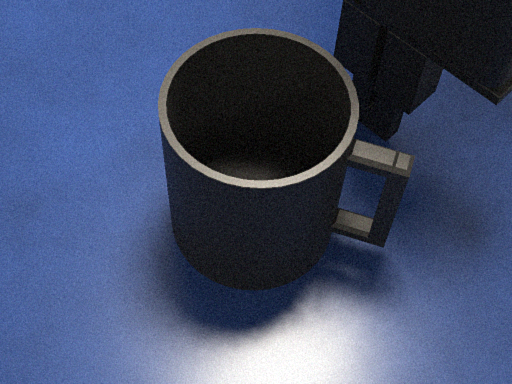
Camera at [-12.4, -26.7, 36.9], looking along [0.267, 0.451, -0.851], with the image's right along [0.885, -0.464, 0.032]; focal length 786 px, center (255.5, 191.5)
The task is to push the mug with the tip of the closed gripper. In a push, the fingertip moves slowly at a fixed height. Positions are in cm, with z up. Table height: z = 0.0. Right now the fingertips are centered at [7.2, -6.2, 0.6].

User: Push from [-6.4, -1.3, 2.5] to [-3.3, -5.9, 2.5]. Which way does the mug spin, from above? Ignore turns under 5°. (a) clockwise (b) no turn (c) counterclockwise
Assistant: b
